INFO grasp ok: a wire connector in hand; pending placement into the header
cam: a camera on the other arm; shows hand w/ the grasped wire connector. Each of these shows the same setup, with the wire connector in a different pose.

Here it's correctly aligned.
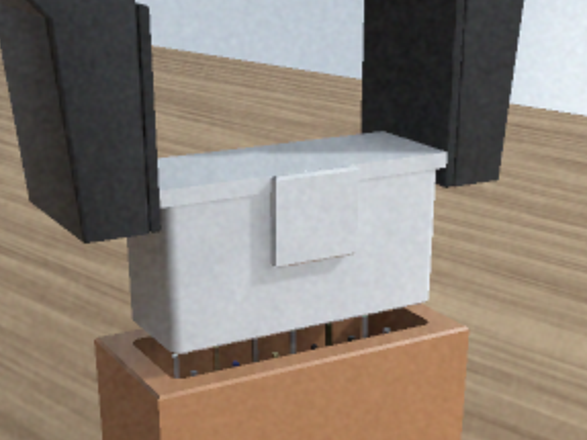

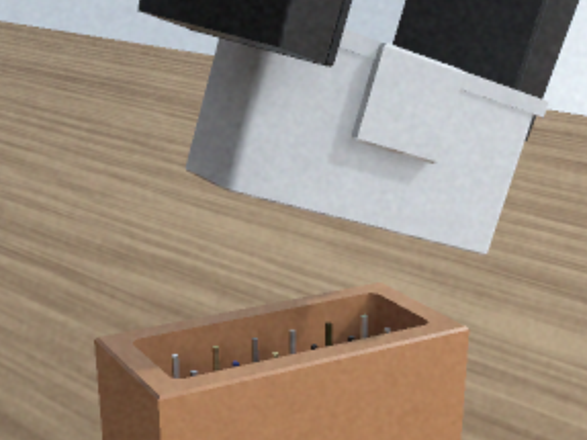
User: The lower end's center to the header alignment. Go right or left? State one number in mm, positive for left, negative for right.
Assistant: +7.3

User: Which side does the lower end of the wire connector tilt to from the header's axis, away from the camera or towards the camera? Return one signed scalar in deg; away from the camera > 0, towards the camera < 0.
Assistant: -11

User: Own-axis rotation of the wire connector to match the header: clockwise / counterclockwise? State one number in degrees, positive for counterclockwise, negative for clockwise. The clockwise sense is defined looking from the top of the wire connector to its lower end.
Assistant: +4

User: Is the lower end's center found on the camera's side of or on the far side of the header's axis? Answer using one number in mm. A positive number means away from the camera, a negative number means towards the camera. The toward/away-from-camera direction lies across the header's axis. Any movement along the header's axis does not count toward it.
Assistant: -3.0
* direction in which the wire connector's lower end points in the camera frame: [-0.28, 0.93, 0.24]
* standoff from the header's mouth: 17.3 mm

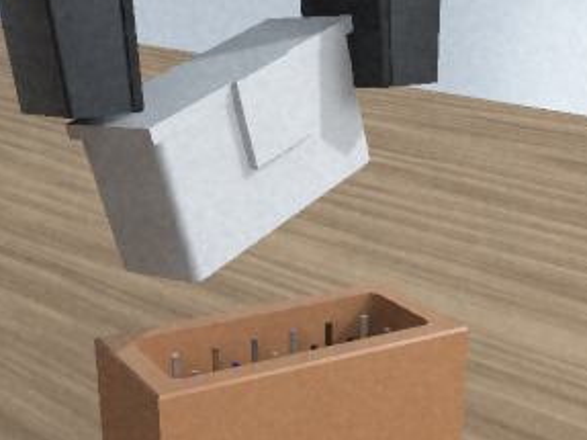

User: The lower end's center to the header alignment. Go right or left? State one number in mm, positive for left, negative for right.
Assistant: -4.1

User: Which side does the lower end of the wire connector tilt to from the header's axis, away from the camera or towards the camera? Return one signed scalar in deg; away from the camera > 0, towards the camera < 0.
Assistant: +6

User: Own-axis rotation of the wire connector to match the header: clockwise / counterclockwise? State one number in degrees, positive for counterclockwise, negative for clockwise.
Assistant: -22

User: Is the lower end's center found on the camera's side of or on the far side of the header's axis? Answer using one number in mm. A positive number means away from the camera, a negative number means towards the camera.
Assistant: +9.8
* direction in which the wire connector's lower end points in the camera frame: [0.21, 0.83, 0.52]
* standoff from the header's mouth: 13.8 mm

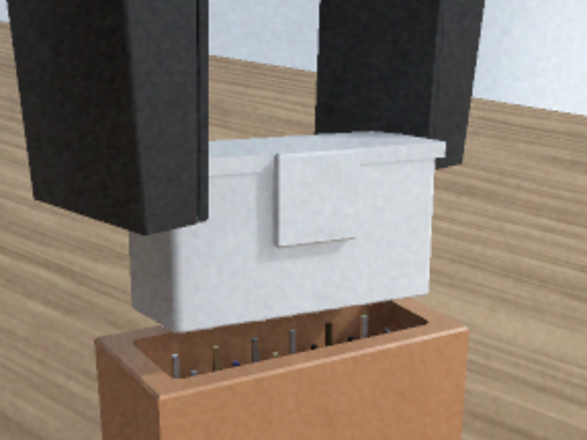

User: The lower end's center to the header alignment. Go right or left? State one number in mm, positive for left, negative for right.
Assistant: 0.0

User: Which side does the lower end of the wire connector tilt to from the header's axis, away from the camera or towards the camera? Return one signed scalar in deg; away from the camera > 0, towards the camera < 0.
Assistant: -5

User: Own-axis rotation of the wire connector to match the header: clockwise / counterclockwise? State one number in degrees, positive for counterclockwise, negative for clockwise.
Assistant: -1

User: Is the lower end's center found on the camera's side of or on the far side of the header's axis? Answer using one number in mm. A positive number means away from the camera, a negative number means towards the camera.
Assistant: -0.1
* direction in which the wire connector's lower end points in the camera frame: [-0.01, 0.94, 0.34]
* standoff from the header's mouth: 4.5 mm

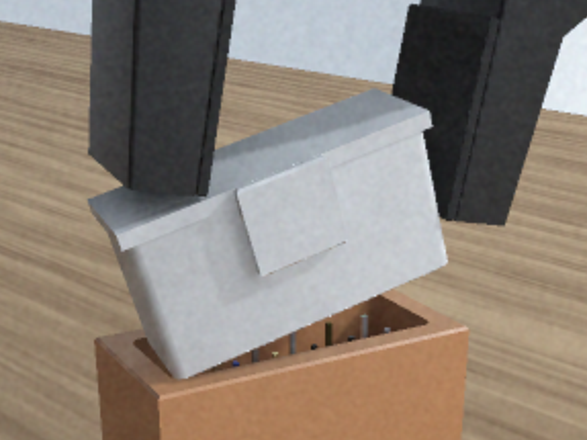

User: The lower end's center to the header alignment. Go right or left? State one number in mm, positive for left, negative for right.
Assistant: +1.7

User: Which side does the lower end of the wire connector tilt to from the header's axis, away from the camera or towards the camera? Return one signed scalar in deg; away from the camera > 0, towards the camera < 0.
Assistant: +7

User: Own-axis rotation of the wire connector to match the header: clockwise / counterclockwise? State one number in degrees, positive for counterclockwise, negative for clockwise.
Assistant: +7

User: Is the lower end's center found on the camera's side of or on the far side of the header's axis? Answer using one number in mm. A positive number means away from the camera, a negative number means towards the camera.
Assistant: -3.5
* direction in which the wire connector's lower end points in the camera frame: [0.24, 0.82, 0.52]
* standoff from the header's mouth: 5.5 mm

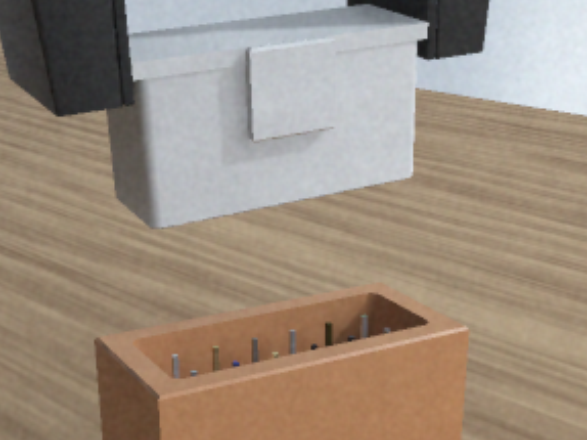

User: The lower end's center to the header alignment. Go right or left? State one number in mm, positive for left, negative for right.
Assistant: -2.2

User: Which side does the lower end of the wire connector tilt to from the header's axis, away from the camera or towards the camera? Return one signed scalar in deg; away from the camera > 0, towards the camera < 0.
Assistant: +5

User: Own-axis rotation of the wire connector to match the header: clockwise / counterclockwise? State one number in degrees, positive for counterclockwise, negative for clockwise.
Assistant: +2

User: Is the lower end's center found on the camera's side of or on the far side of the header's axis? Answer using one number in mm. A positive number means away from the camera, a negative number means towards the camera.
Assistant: +7.9
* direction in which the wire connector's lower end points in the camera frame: [0.02, 0.86, 0.50]
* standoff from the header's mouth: 18.0 mm

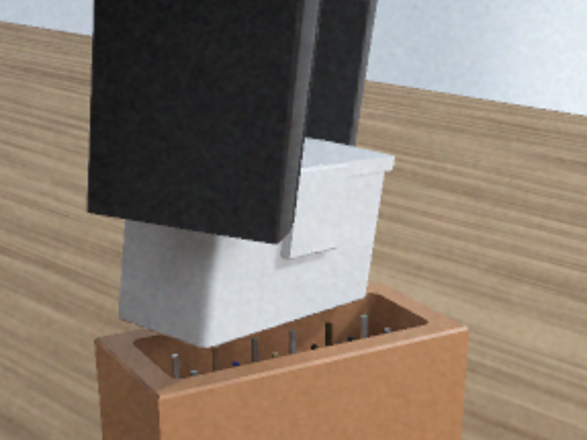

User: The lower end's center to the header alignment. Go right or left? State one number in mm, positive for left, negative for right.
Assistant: -4.4

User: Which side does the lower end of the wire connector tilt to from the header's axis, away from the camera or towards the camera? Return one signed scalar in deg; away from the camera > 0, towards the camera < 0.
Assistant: -4

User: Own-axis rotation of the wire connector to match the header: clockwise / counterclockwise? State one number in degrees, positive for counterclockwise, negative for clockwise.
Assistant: -27

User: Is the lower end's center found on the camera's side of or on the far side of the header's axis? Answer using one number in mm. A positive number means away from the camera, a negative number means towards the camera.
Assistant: 0.0
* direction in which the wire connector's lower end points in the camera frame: [-0.13, 0.93, 0.35]
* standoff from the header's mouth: 3.6 mm

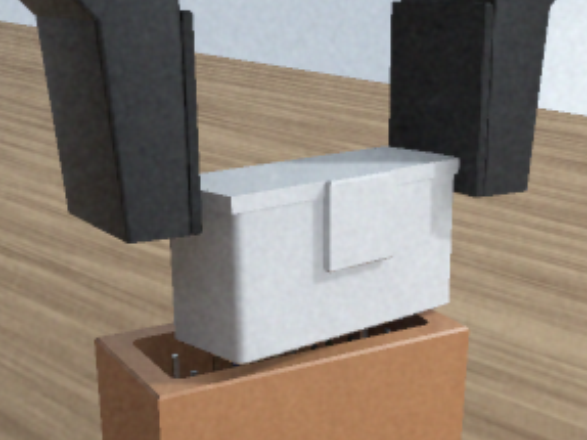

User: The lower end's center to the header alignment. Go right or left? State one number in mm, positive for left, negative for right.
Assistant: +4.7

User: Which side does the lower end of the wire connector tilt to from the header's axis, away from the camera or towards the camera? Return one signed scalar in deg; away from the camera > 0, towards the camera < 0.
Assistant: -4

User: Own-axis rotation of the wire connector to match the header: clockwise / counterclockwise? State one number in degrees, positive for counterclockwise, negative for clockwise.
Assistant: -12

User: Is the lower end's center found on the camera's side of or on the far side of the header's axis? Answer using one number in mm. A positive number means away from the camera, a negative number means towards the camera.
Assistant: +0.9
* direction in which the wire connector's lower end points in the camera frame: [0.01, 0.93, 0.36]
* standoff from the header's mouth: 1.3 mm
